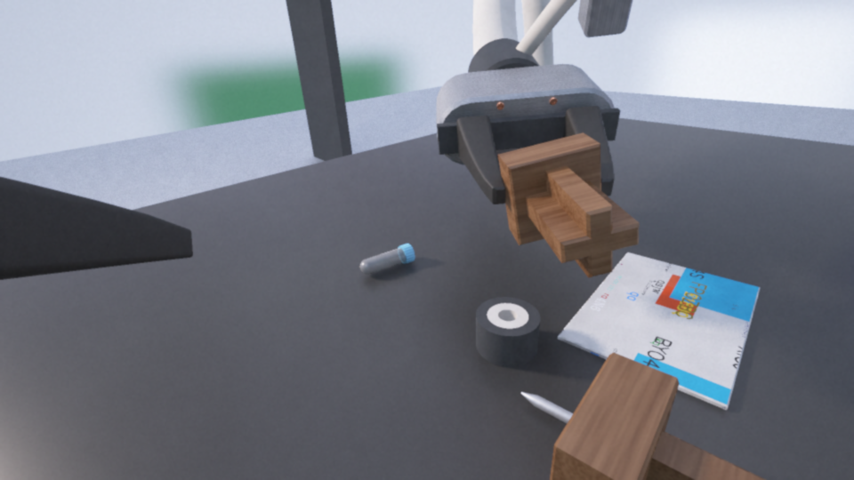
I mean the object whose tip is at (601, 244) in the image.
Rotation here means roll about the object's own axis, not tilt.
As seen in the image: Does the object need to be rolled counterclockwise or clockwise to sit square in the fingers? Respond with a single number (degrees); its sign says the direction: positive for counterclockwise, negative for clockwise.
-8
